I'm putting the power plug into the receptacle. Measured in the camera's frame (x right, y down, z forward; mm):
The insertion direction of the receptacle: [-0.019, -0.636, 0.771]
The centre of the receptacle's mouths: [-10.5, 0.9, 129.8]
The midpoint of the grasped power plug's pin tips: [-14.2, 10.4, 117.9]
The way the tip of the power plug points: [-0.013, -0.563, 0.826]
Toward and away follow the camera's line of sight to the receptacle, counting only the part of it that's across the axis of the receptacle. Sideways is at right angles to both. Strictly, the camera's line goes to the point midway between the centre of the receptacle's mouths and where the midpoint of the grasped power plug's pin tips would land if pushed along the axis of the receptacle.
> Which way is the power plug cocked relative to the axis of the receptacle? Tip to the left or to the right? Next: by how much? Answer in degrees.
1° right

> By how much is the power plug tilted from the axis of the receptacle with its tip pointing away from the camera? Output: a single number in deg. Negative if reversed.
5

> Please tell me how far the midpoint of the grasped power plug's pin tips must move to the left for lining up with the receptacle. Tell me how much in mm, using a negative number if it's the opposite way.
-4
